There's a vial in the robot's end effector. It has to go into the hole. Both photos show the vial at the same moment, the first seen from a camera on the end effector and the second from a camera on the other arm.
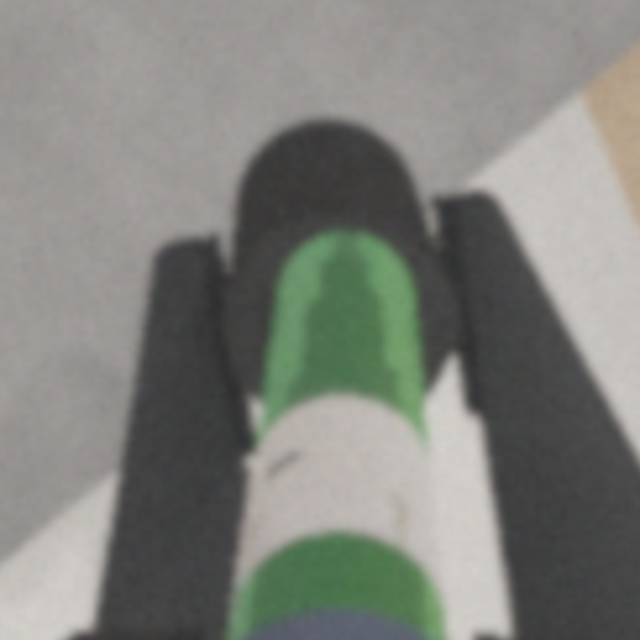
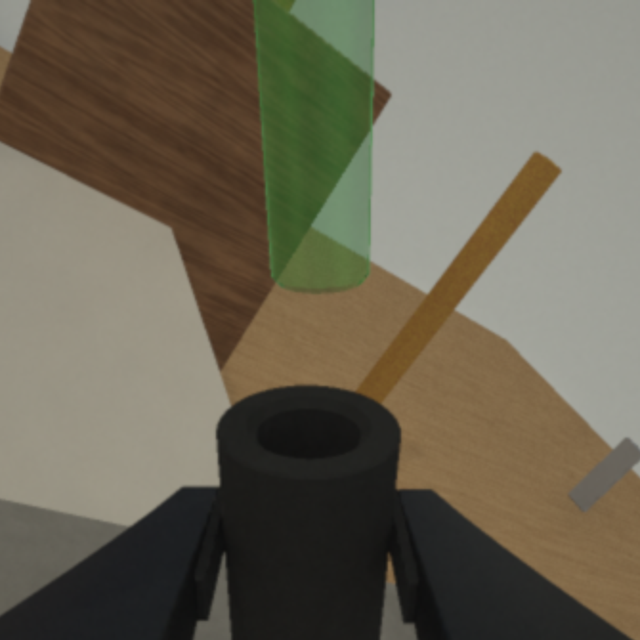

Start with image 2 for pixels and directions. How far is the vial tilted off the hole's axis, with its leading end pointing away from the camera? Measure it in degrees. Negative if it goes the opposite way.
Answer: 1
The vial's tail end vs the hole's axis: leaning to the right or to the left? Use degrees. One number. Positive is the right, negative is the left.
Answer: -3
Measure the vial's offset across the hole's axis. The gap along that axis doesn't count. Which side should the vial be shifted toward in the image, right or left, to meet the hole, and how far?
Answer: Left, 1.3 mm
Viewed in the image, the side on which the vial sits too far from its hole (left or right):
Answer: Right
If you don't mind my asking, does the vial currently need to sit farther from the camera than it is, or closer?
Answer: closer
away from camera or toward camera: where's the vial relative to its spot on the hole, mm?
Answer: away from camera, 8.9 mm
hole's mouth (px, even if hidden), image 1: (341, 326)
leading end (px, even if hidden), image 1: (346, 295)
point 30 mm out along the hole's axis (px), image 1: (351, 410)
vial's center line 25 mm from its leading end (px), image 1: (344, 373)
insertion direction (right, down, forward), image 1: [-0.06, -0.37, 0.93]
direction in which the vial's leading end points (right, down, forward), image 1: [-0.02, -0.39, 0.92]
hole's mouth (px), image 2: (308, 425)
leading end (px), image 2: (320, 278)
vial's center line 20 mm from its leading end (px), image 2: (316, 123)
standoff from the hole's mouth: 19.2 mm
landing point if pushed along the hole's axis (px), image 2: (317, 397)
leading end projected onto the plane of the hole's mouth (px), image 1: (340, 251)
